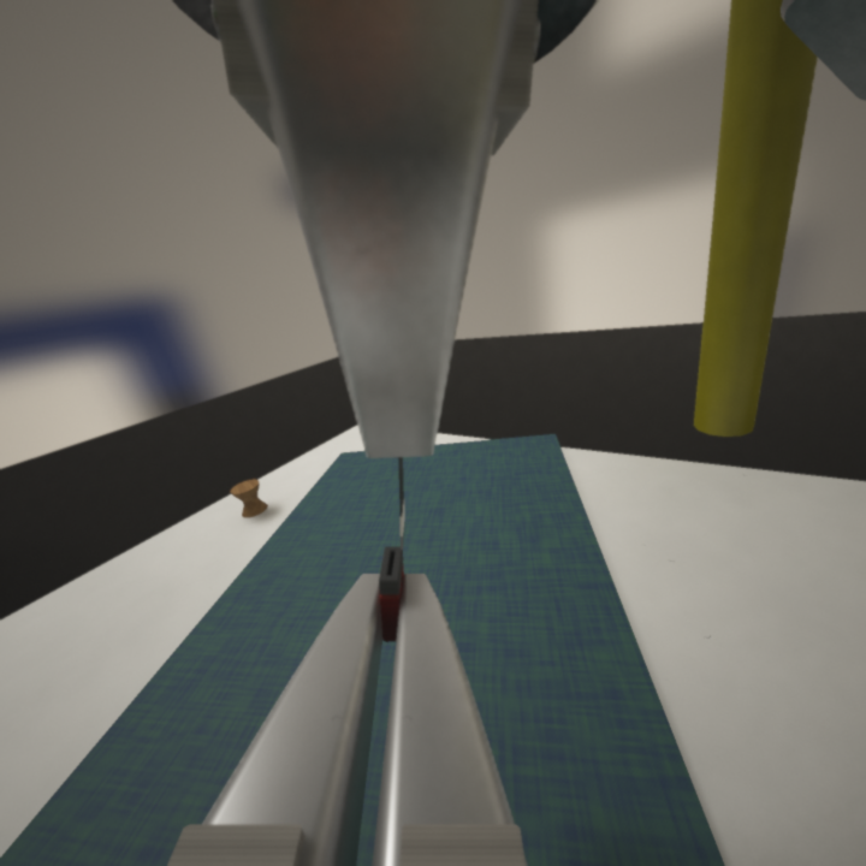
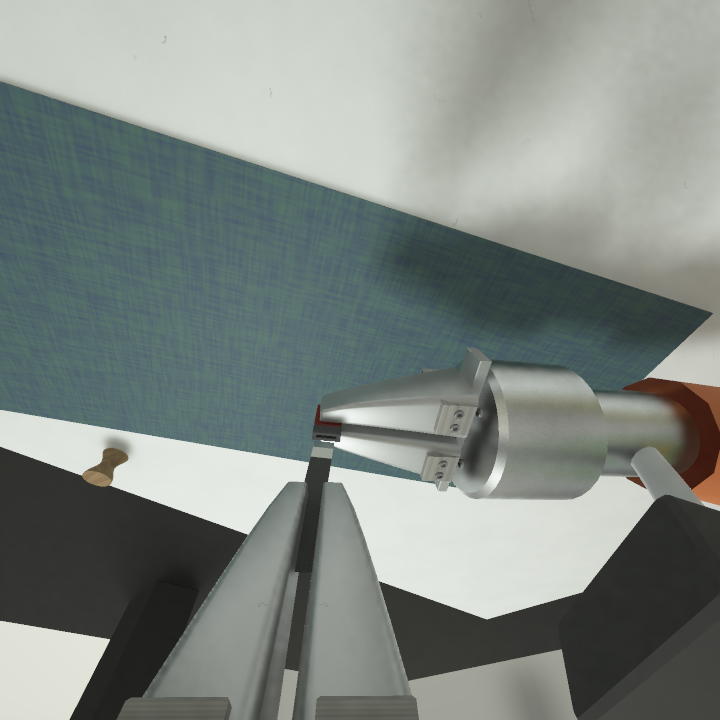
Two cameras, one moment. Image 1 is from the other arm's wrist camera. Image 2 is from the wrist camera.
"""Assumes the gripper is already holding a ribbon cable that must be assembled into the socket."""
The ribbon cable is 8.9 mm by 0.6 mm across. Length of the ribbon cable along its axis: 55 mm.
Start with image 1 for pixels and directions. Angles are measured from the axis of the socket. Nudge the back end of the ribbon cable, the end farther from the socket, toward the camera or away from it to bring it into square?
Toward the camera

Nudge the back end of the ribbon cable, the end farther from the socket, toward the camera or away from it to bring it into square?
Toward the camera

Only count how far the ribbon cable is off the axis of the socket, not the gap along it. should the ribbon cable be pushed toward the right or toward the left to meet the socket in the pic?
toward the left

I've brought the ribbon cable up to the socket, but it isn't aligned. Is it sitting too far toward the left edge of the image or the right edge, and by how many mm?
The right edge, 3.5 mm

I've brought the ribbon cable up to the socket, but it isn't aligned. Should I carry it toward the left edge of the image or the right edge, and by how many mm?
The left edge, 3.5 mm
